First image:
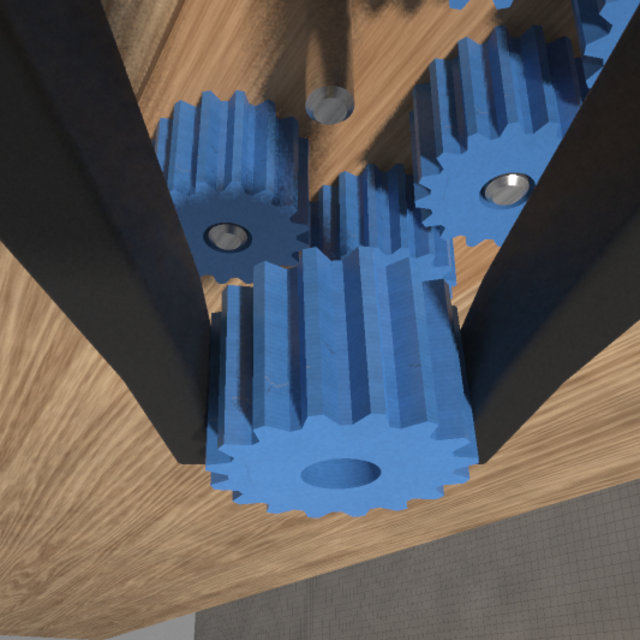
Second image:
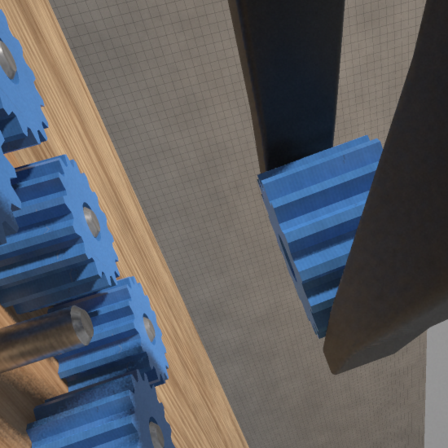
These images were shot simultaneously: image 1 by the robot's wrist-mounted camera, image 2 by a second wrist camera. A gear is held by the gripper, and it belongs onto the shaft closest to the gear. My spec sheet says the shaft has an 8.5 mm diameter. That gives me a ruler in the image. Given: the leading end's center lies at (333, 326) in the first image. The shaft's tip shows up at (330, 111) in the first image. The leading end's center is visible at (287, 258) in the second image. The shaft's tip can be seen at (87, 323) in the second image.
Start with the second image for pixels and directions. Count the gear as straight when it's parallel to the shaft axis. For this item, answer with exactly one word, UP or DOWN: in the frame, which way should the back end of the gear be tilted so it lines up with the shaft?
DOWN
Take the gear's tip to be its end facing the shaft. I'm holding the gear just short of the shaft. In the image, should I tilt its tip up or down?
Up
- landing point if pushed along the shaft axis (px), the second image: (85, 322)
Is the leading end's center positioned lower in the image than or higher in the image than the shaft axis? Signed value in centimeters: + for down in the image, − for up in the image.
-0.03
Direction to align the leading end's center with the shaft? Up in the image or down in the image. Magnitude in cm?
down, 0.03 cm
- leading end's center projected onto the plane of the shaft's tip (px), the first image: (330, 108)
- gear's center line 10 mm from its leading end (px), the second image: (331, 241)
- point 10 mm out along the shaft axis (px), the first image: (330, 157)
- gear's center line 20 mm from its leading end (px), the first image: (339, 449)
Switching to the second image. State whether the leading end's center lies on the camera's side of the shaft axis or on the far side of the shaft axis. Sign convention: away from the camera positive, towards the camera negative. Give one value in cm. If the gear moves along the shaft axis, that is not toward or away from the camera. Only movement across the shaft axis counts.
-0.06
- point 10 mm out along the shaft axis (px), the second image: (136, 307)
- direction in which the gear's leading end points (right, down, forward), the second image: [-0.93, 0.36, -0.06]
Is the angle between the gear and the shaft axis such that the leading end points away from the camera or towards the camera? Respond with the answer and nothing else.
away
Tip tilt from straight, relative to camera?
3° away from the camera.
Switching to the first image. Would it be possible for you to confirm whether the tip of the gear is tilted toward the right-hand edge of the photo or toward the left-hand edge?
It is tilted toward the left-hand edge.
